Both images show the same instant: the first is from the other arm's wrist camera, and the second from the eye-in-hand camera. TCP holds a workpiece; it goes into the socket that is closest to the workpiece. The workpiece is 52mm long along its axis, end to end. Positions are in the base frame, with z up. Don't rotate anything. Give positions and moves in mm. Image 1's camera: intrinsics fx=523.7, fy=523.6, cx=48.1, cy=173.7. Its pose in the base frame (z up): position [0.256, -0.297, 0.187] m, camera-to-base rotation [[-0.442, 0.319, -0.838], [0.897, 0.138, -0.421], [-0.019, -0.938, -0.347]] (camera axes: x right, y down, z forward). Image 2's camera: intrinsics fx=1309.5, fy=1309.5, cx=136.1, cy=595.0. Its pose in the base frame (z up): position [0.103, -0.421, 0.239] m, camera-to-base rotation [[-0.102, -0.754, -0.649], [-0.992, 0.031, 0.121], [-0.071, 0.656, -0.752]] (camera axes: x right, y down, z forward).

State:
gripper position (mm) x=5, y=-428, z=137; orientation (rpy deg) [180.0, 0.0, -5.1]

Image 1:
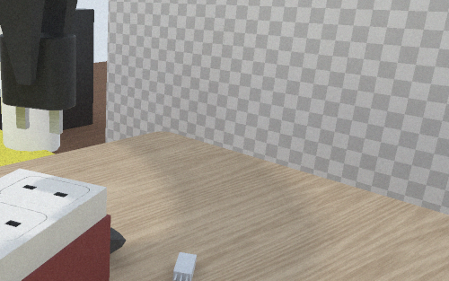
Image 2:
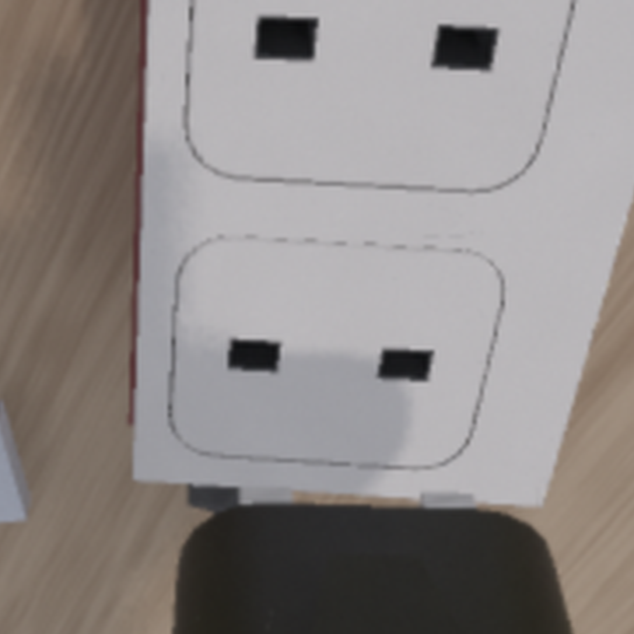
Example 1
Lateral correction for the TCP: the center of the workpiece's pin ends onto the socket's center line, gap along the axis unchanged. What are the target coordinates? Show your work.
Now at x=5, y=-428, z=137
Move by x=-2, y=2, z=0
x: 5 - 2 = 3
y: -428 + 2 = -426
z: 137 + 0 = 137
Answer: x=3, y=-426, z=137
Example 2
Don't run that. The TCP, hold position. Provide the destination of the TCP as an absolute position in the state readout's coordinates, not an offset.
x=5, y=-428, z=137
